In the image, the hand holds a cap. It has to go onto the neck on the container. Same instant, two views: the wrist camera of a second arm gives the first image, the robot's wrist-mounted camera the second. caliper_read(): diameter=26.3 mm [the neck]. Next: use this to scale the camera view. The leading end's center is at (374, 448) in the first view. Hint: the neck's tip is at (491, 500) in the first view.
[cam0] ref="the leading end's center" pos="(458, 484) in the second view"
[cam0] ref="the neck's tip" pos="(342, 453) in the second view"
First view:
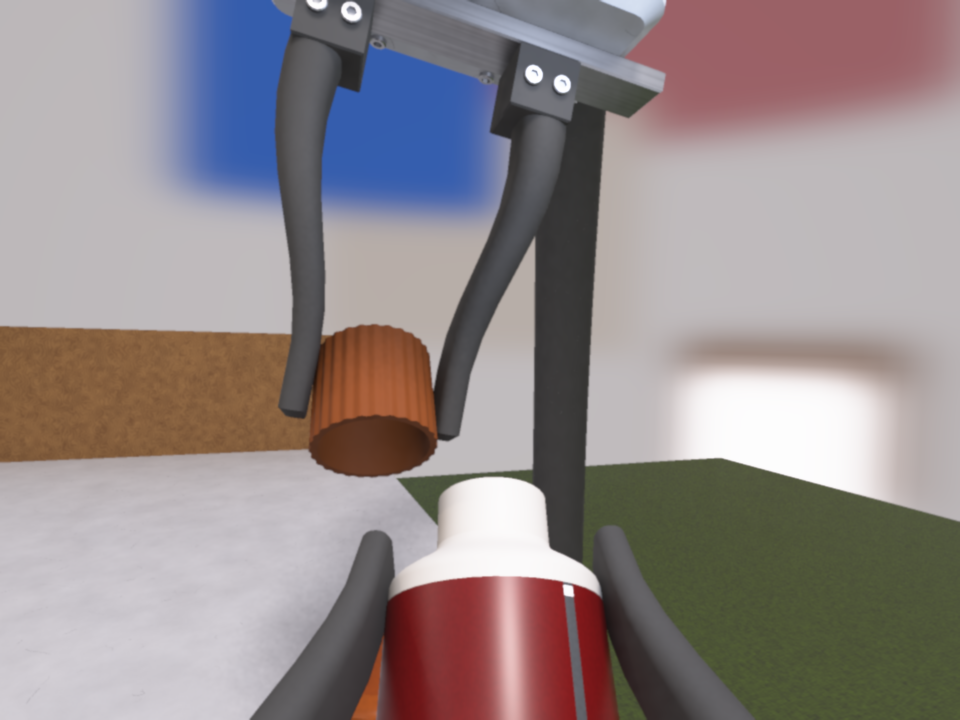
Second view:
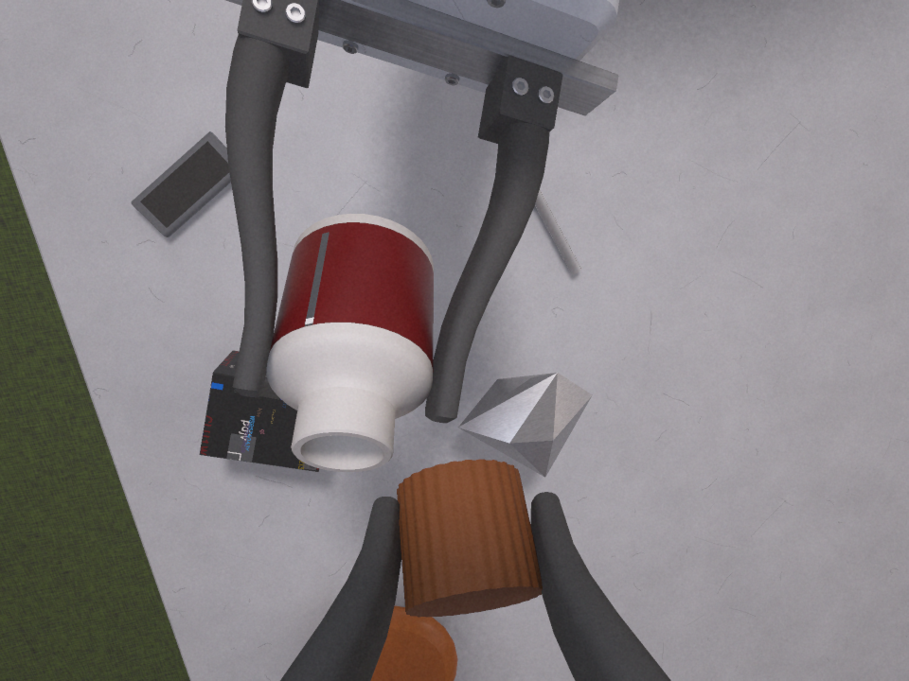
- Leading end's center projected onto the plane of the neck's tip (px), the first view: (370, 483)
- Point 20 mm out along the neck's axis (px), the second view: (333, 531)
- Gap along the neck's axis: 0.92 cm
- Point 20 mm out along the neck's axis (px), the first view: (489, 430)
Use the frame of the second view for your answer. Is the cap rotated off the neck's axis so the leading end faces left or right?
Left
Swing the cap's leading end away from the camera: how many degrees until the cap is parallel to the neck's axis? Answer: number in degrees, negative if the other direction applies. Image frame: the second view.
1
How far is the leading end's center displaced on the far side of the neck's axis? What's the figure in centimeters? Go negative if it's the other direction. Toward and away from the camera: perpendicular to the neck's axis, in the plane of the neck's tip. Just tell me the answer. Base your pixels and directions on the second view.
-0.43
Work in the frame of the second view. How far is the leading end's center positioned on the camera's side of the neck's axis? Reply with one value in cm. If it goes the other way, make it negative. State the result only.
0.43
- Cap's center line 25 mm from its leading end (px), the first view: (373, 367)
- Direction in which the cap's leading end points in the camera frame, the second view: [-0.13, -0.81, 0.57]
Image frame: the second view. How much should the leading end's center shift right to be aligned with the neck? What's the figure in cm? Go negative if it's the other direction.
-2.99
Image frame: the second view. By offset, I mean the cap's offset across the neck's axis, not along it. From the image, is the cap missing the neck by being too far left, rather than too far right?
No
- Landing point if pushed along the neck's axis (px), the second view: (457, 449)
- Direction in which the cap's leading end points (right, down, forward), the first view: [0.13, 0.79, -0.60]
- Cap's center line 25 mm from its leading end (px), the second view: (474, 592)
